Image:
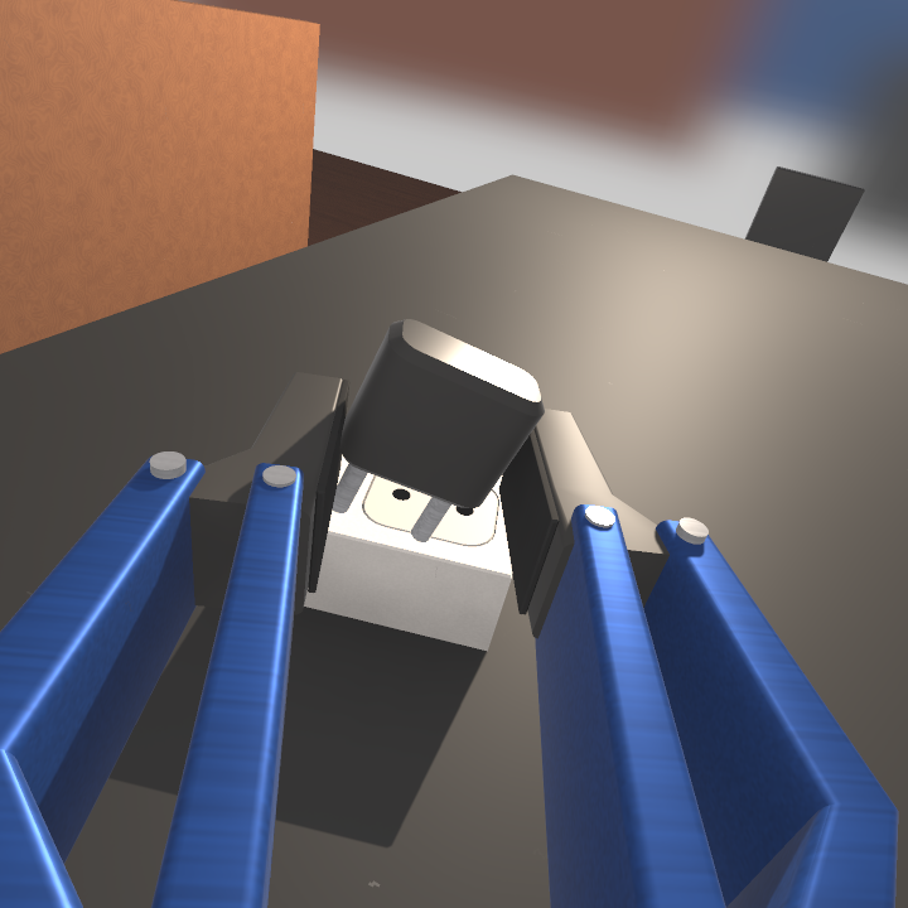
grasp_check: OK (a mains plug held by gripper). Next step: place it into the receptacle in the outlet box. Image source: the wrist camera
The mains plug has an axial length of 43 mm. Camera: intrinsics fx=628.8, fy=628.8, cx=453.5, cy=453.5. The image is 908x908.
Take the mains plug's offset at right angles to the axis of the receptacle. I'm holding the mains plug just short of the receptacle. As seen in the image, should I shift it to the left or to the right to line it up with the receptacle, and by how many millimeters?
To the right, 12 mm

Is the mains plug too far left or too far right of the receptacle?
left

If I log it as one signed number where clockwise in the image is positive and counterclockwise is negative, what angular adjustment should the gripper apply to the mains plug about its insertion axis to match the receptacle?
10°

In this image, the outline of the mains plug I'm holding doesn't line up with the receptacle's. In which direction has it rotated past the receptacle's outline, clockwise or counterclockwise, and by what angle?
Counterclockwise, 10°.

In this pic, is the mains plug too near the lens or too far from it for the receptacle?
Too near

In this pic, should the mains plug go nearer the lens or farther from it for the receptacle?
Farther

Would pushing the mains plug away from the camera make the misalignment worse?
No

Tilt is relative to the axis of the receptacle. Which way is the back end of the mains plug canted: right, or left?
It's canted right.

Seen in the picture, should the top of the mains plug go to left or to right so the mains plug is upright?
left

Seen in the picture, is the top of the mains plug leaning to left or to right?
right
